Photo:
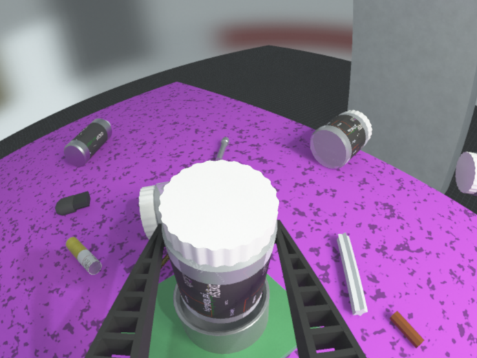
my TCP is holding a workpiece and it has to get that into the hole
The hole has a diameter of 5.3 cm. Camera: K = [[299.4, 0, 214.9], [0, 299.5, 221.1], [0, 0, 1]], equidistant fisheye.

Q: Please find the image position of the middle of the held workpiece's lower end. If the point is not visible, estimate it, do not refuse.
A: (221, 285)
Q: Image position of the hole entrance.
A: (220, 291)
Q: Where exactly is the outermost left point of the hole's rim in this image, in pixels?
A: (179, 298)
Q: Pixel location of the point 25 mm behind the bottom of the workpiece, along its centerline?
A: (220, 265)
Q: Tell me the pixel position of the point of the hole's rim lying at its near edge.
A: (227, 328)
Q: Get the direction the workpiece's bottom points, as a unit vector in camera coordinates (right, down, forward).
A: [0.03, 0.62, 0.79]
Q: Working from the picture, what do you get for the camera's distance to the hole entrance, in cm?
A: 18.8 cm
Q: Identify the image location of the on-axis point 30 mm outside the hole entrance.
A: (215, 261)
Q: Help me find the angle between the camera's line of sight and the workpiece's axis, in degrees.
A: 26
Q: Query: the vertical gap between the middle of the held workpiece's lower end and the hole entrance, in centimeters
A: 0.4
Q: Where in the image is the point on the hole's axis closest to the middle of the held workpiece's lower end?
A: (220, 287)
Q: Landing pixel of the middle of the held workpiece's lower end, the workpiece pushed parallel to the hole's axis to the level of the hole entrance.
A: (221, 289)
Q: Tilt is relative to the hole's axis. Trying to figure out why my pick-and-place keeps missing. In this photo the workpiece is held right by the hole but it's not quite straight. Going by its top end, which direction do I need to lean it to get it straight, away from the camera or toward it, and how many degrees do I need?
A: Away from the camera, 10°
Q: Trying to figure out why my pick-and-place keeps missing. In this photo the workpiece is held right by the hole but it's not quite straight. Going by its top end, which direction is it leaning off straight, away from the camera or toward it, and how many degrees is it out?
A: Toward the camera, 10°
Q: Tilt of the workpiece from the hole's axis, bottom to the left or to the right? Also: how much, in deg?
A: 4° left
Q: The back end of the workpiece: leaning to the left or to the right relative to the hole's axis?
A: Right
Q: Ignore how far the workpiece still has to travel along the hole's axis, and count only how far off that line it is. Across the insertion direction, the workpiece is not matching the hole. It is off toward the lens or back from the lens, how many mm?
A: Back from the lens, 2 mm.
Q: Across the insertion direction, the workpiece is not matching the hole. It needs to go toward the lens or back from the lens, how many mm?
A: Toward the lens, 2 mm.
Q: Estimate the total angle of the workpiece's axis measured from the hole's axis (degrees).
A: 10
